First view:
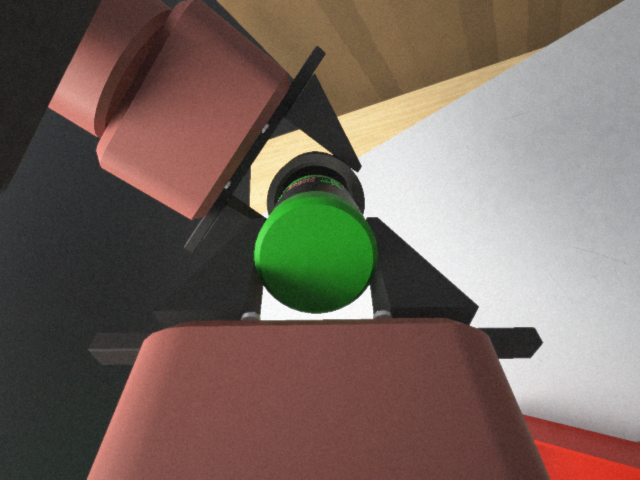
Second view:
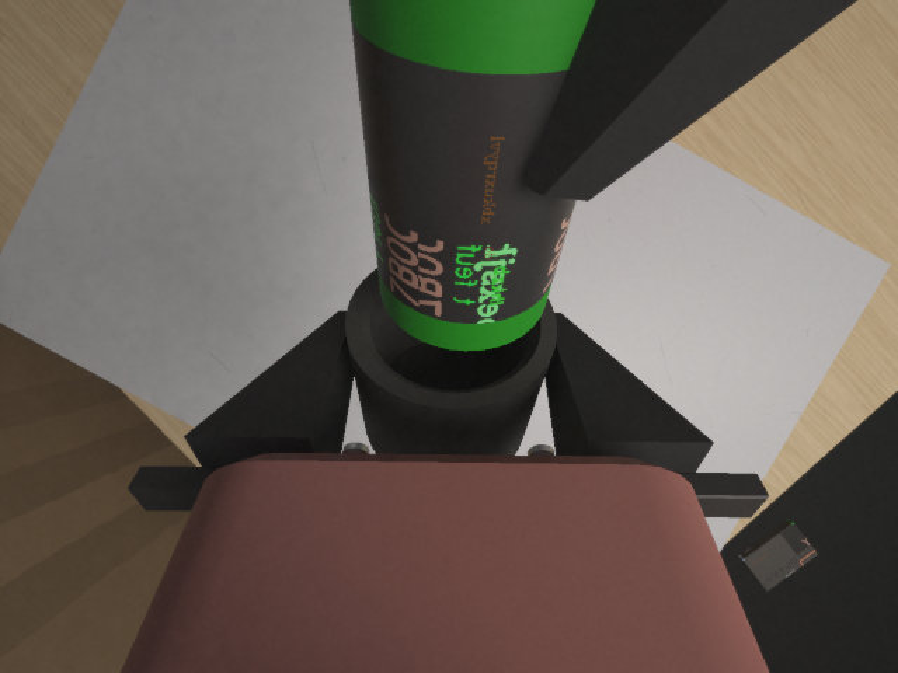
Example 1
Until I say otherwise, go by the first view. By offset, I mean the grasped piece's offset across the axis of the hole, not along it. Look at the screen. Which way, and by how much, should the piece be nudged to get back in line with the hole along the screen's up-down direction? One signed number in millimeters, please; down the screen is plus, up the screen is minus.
-3.1 mm
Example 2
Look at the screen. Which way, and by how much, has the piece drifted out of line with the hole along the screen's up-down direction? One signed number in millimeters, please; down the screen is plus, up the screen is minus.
+3.1 mm
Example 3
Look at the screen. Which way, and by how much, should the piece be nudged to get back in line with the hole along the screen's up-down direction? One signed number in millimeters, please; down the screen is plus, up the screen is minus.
-3.1 mm
